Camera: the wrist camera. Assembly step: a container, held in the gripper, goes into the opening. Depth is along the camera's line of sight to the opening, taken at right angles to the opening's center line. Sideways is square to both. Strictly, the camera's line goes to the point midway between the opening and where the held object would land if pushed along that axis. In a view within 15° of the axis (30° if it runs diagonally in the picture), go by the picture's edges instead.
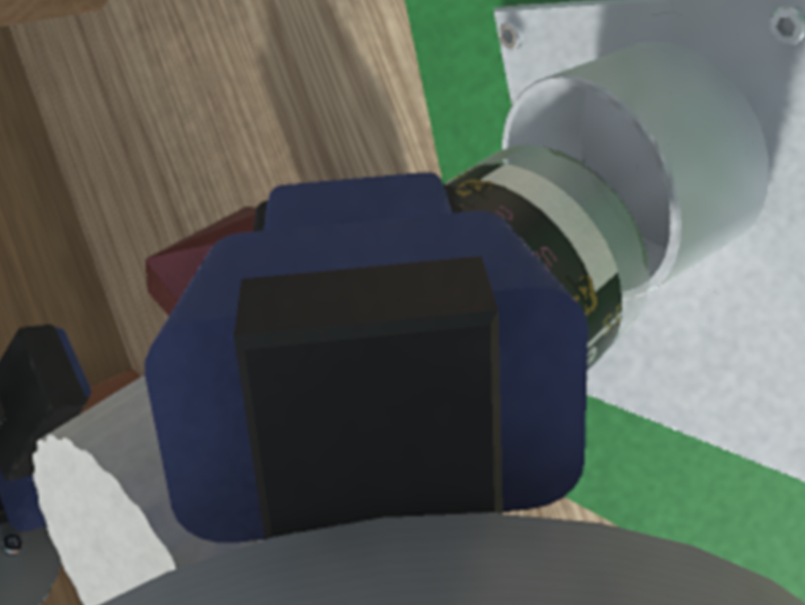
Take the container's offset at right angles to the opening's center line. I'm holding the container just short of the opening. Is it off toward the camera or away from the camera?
It's off toward the camera.
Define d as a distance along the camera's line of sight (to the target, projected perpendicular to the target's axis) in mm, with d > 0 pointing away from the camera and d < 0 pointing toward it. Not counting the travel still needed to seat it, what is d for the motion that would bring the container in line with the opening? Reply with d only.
5
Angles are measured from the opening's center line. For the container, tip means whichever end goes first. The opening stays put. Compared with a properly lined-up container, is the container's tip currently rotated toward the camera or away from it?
The tip is rotated 8.8° away from the camera.
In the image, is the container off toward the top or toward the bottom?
Bottom
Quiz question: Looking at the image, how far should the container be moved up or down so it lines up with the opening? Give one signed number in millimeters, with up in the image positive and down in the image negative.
+5 mm
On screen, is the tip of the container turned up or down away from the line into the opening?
up
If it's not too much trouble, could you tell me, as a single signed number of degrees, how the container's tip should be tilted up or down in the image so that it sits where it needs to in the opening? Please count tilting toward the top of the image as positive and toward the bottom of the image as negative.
-7.2°
